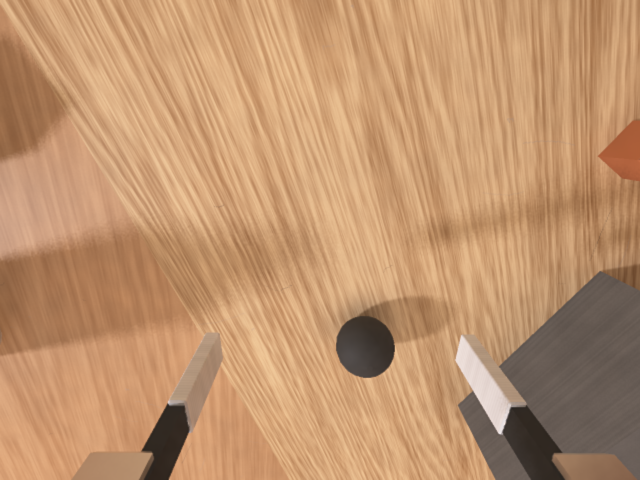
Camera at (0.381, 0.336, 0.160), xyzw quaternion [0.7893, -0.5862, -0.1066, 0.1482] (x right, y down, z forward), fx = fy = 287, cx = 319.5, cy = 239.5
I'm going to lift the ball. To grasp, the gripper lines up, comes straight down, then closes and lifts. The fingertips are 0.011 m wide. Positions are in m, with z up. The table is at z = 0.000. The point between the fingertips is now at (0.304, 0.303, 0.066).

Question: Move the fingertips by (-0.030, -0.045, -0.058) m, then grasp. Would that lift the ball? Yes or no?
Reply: Yes
